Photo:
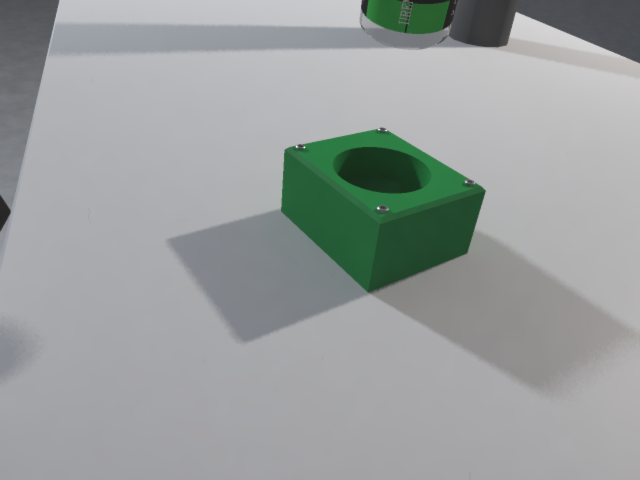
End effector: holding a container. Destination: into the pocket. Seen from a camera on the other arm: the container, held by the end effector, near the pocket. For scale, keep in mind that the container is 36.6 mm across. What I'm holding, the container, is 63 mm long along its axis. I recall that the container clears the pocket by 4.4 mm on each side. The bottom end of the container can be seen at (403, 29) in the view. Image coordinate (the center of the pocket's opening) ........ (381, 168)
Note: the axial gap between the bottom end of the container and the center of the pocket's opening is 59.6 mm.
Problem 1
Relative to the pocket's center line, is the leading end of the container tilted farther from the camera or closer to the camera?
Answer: Farther
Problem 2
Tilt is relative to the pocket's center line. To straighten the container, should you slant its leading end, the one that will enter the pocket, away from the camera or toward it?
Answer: toward
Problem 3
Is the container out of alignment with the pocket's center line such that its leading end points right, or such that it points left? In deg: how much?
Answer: 2° left
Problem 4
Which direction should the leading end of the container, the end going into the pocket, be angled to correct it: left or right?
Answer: right
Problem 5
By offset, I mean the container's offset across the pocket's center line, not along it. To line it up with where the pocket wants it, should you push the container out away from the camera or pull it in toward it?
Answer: Pull in
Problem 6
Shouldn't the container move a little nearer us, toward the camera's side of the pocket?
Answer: Yes
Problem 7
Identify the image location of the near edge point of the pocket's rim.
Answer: (377, 192)
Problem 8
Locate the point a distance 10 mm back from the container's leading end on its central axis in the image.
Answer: (408, 5)
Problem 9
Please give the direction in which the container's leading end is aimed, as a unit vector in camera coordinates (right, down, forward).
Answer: [-0.07, 0.67, 0.74]
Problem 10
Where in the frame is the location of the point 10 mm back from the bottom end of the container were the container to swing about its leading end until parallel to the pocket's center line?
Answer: (407, 3)
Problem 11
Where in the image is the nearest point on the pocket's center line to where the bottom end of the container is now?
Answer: (404, 34)
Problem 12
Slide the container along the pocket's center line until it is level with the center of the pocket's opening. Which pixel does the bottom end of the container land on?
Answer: (381, 160)
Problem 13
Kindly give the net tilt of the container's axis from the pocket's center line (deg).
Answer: 13
